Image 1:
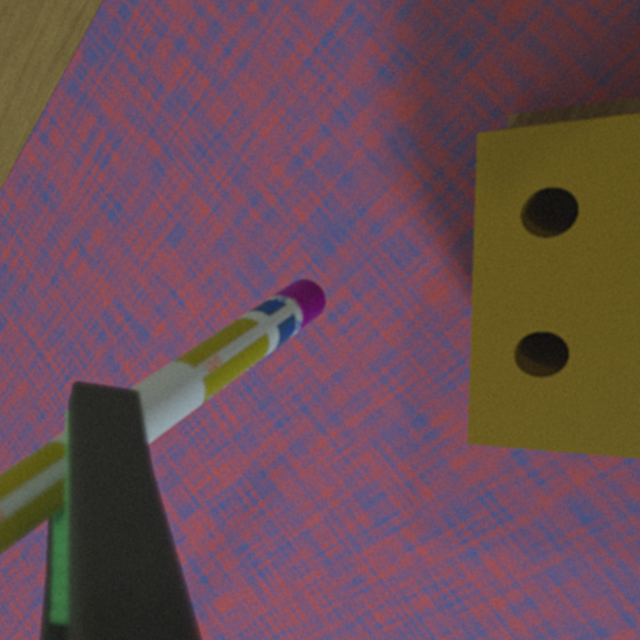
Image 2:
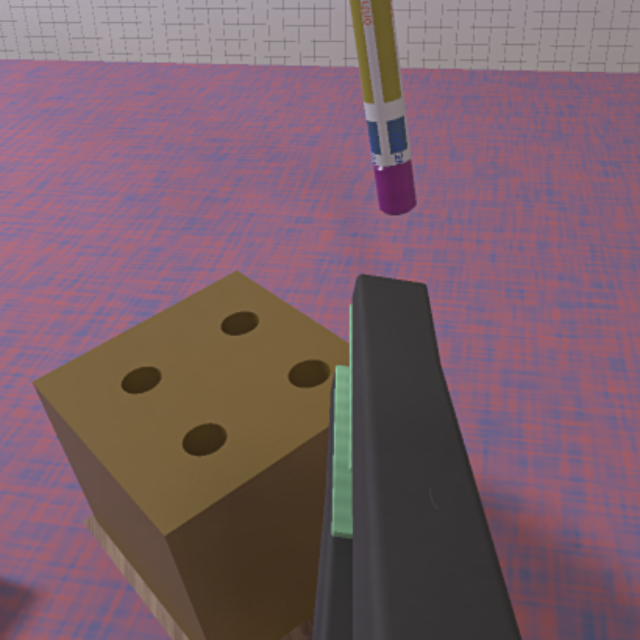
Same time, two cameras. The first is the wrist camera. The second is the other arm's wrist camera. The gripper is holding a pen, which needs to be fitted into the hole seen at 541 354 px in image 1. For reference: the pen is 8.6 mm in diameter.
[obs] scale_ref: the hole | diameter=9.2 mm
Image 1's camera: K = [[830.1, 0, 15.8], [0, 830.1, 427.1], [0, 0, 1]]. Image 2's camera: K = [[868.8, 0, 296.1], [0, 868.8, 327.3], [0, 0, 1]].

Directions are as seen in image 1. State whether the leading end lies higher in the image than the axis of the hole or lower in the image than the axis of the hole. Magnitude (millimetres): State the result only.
Higher, 8.4 mm

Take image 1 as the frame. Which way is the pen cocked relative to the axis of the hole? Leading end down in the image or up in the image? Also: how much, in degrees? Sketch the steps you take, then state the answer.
Leading end at (307, 298)
50 mm back along its center line: (178, 388)
If it were straight, that would be at (194, 355)
The difference has a component of 36.5 px down in the image
At about 5.9 px/mm, that's 36.5 / 5.9 = 6.2 mm
Its rear end leans asin(6.2 / 50) = 7° that way, so its leading end points up in the image
Answer: Up, 7°

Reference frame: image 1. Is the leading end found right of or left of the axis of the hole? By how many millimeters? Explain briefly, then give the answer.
Leading end at (307, 298), hole at (541, 354)
Gap along the axis ≈ 17.2 mm
Pushed straight in, it lands at (335, 284)
Its miss has a component of 214.8 px left
Scale that way ≈ 5.26 px/mm
Offset = 214.8 / 5.26 = 40.8 mm
Answer: Left, 40.8 mm

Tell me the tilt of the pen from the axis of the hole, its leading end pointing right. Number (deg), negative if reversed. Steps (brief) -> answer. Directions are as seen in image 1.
Leading end at (307, 298)
50 mm back along its center line: (178, 388)
If it were straight, that would be at (194, 355)
The difference has a component of 14.3 px left
At about 5.72 px/mm, that's 14.3 / 5.72 = 2.5 mm
Its rear end leans asin(2.5 / 50) = 3° that way, so its leading end points right
Answer: 3
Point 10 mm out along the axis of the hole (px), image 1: (532, 367)
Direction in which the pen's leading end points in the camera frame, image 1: [0.65, -0.40, 0.65]
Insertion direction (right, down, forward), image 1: [0.61, -0.30, 0.73]
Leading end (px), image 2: (398, 209)
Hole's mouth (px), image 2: (239, 323)
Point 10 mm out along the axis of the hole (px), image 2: (230, 288)
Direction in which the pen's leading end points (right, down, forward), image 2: [0.18, 0.86, 0.48]
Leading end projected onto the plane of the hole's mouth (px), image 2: (405, 271)

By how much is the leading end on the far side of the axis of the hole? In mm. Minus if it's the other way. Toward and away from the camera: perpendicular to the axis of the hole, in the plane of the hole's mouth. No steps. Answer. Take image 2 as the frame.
8.6

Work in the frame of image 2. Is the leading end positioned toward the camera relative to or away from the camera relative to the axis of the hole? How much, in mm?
Away, 8.6 mm
